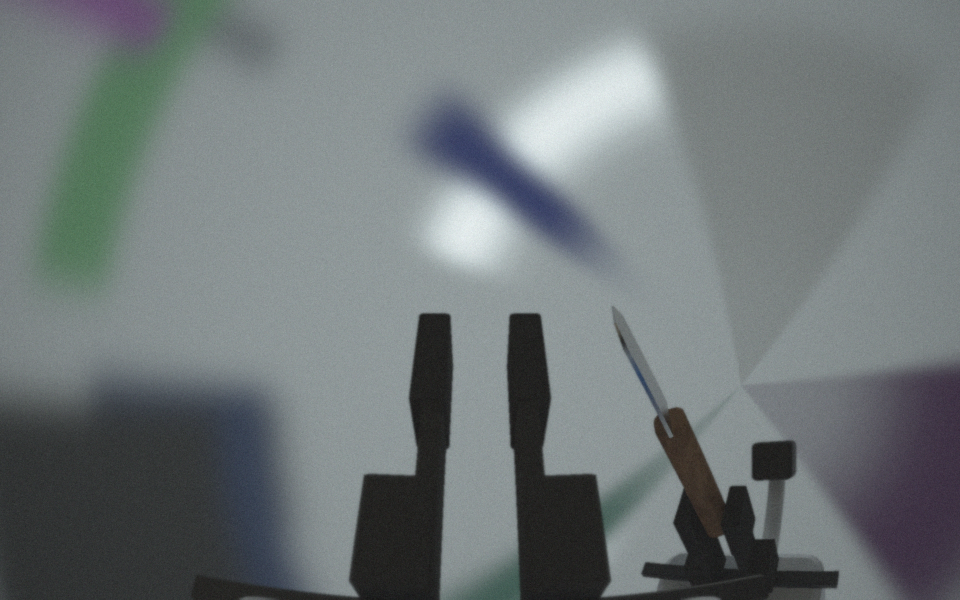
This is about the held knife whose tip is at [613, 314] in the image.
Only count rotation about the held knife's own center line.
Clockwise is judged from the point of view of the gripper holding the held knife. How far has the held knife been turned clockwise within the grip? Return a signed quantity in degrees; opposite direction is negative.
22
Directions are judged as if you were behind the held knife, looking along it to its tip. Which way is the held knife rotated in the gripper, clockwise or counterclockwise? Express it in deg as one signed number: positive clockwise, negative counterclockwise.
22
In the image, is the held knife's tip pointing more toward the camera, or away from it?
Toward
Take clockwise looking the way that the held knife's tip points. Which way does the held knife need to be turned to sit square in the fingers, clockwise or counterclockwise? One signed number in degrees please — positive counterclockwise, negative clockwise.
22
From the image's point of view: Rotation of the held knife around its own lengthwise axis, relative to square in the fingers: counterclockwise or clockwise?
Counterclockwise
